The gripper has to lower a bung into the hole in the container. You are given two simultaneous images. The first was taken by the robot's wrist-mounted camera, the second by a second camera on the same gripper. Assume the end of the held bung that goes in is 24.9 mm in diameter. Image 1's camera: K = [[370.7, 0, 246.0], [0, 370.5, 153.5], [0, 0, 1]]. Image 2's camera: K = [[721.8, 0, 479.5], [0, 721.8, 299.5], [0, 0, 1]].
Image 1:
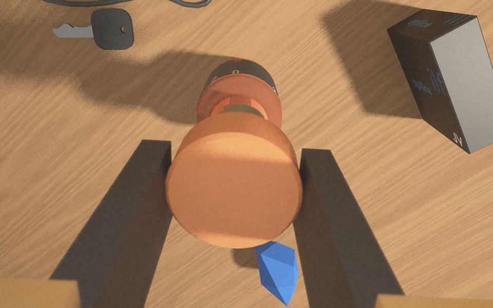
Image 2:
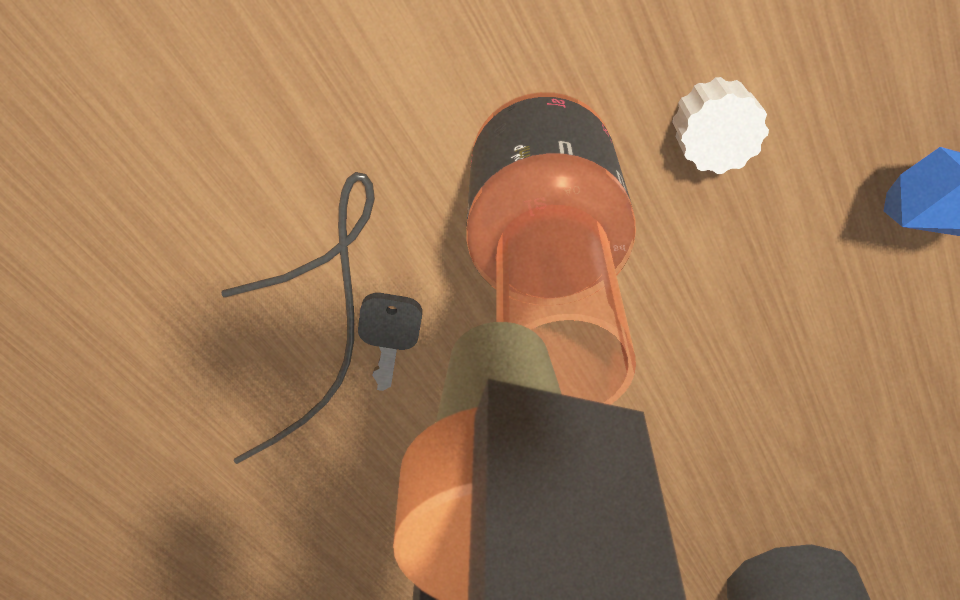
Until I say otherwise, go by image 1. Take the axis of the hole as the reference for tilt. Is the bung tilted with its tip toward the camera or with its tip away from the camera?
It's tilted 2° with its tip toward the camera.

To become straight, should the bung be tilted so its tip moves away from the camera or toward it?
It should be tilted so its tip moves away from the camera.

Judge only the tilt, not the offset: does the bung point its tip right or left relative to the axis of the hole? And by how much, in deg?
Right, 2°

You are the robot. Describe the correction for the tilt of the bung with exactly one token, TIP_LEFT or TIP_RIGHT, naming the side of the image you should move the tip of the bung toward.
TIP_LEFT

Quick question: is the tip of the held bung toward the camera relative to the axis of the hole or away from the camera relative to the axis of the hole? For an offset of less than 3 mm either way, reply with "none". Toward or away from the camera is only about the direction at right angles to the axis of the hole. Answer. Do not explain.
Toward

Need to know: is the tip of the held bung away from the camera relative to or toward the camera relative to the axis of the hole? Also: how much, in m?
Toward, 0.0143 m
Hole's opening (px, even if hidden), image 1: (236, 163)
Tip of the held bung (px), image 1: (241, 130)
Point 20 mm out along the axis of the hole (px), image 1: (235, 189)
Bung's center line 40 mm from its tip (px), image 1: (234, 190)
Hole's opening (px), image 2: (565, 369)
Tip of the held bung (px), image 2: (499, 359)
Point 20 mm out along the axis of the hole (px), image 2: (574, 442)
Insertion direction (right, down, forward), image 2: [0.02, -0.59, 0.81]
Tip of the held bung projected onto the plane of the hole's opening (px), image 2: (499, 351)
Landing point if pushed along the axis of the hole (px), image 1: (241, 127)
